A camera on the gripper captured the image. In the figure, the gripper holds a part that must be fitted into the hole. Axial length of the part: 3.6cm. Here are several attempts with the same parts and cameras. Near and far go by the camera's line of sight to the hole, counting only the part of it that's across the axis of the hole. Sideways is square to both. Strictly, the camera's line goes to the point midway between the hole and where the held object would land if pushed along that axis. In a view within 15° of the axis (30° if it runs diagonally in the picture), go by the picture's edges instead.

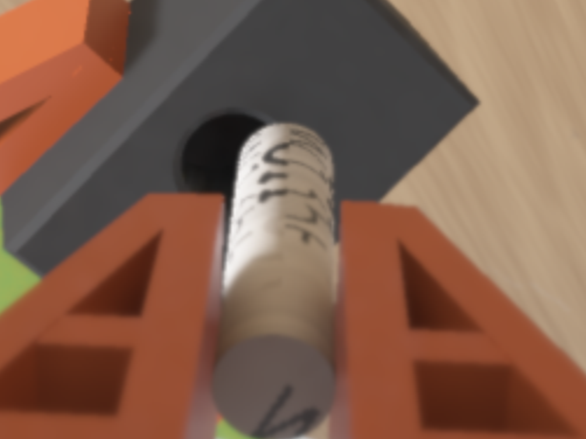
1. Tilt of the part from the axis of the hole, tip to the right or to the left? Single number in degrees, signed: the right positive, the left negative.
11
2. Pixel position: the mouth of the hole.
(233, 165)
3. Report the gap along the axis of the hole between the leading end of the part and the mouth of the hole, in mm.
4.8

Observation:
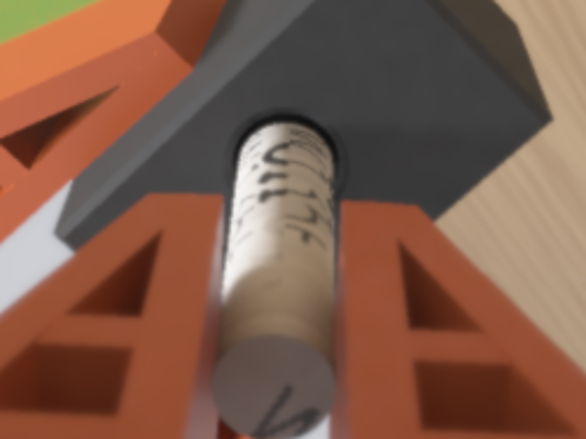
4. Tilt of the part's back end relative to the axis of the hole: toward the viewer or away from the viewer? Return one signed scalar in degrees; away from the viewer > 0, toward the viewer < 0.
0
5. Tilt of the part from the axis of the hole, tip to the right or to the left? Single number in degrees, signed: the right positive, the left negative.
0
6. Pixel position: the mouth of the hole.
(286, 167)
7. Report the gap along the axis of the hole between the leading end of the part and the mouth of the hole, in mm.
0.2

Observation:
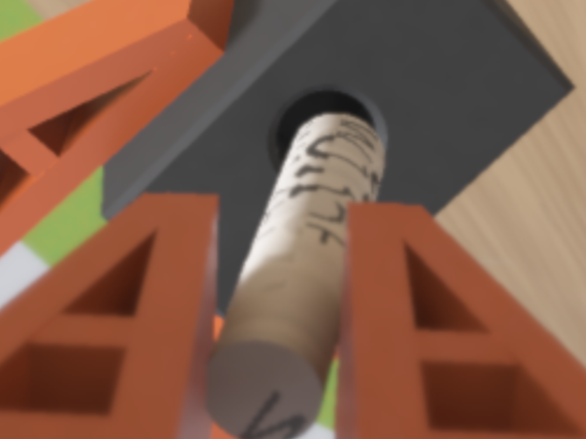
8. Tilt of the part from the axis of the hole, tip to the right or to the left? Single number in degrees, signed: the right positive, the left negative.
14
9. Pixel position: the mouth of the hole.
(327, 141)
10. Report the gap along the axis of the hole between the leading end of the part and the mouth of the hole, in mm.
7.4

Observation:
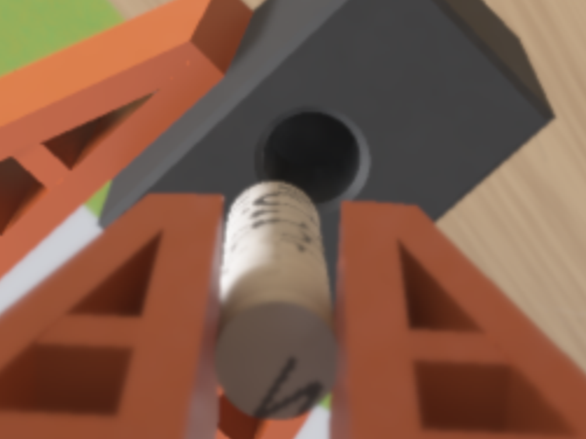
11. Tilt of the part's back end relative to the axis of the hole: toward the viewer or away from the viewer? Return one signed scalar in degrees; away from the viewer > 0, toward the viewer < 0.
-9
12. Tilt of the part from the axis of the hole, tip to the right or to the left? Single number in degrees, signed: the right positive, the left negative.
-1
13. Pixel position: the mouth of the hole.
(311, 161)
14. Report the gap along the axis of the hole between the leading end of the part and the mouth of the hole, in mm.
12.1

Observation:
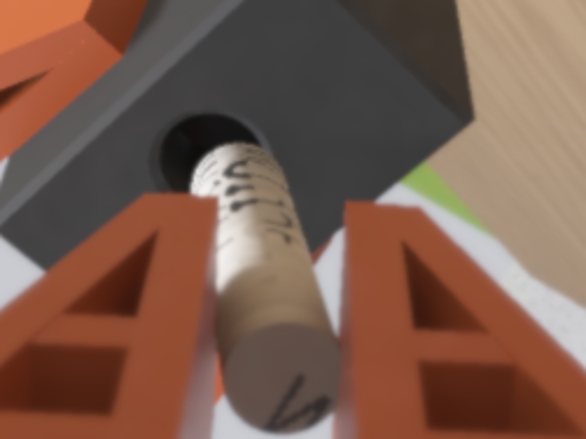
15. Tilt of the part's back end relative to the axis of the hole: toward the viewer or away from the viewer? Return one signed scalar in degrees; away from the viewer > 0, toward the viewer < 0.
-12
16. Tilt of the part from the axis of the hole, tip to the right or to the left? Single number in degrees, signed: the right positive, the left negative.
-6
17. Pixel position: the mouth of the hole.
(211, 164)
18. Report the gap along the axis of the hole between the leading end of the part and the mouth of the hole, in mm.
2.1

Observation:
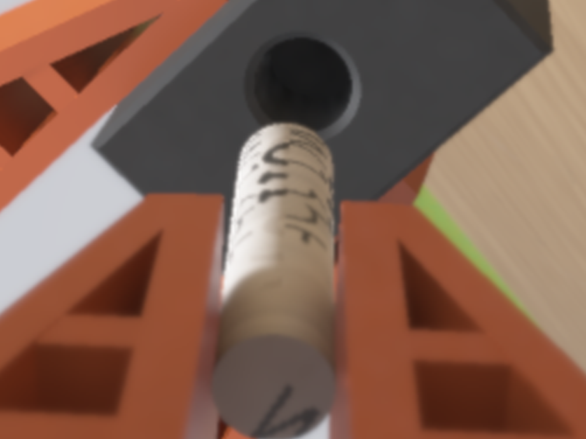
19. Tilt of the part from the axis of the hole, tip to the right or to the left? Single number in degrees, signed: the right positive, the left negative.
-6
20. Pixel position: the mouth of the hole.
(301, 88)
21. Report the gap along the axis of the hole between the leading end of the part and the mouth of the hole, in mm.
12.2

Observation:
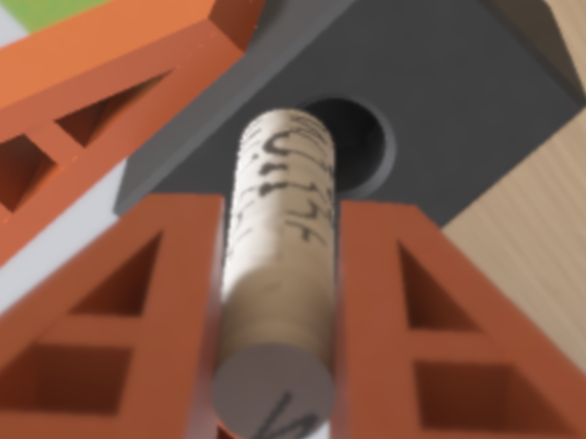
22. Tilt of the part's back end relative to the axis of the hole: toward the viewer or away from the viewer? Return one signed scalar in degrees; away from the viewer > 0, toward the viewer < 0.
1
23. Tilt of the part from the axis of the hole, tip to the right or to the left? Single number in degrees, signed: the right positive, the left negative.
0
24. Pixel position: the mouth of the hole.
(335, 149)
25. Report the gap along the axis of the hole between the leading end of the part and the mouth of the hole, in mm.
7.0

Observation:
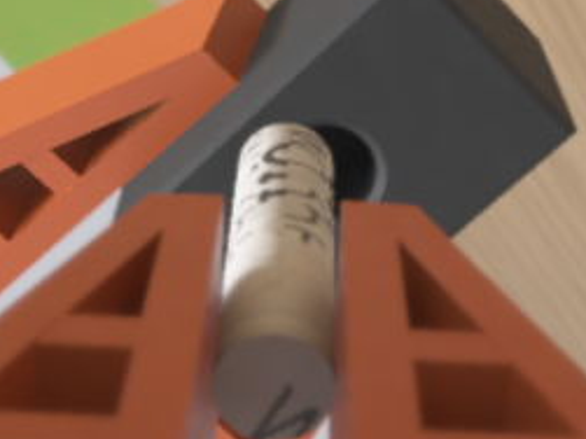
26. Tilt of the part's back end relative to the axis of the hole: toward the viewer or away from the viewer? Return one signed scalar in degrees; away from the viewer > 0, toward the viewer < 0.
0
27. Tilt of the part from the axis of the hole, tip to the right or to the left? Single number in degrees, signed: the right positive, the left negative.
0
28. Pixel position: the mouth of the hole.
(327, 175)
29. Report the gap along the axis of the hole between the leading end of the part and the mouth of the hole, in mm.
8.1
